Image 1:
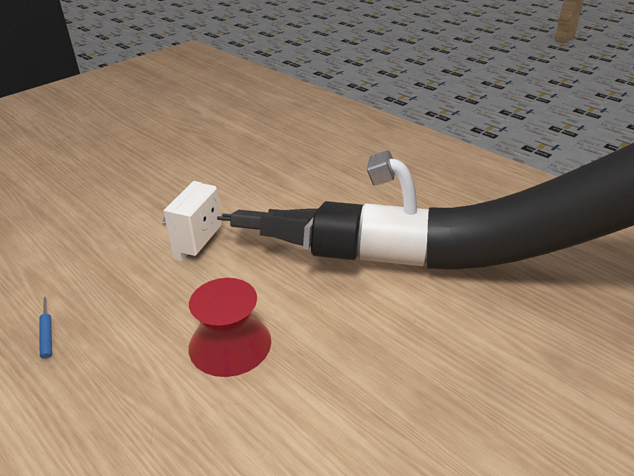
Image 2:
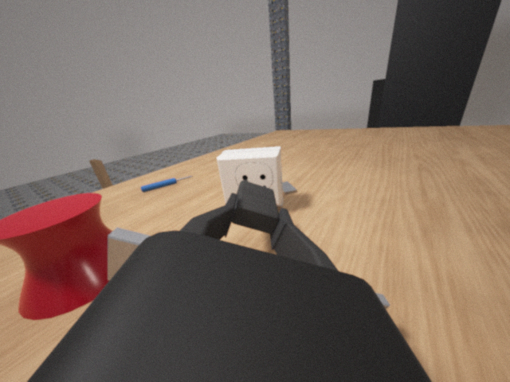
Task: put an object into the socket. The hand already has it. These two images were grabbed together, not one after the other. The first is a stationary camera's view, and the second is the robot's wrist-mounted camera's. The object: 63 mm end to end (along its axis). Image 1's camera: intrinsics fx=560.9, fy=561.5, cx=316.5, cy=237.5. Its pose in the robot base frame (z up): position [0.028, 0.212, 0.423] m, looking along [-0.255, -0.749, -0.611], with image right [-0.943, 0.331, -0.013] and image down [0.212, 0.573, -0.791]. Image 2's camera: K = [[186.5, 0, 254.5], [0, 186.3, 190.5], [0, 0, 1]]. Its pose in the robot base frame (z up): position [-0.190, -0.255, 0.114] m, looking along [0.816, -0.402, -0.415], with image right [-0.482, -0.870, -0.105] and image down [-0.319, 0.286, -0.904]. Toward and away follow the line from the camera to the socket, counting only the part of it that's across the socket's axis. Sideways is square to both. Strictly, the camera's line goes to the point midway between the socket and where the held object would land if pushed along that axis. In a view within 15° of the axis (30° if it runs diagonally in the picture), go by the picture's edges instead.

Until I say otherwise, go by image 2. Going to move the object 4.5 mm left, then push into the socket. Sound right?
No. Tilt the object's tail end 9 deg left and 5 deg to the far side, pivoting on its tip. Twist it 25 deg counterclockwise, as seen from its tail end. Then make that move, and slide it straight in.
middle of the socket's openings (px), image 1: [208, 214]
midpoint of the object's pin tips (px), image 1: [220, 216]
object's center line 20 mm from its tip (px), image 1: [236, 218]
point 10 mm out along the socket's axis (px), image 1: [216, 216]
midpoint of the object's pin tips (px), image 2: [255, 184]
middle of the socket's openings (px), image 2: [253, 177]
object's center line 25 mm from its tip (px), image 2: [255, 195]
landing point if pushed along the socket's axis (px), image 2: [257, 179]
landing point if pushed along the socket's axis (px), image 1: [210, 214]
